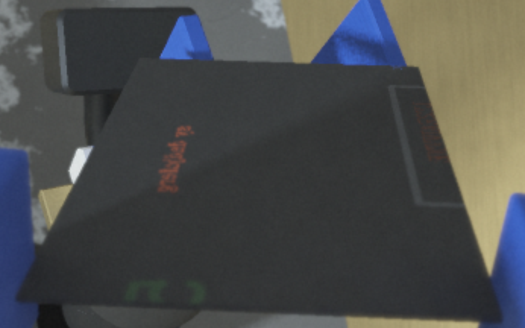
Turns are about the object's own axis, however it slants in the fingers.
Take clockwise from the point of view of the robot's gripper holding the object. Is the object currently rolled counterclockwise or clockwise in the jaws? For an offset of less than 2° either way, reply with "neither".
Counterclockwise
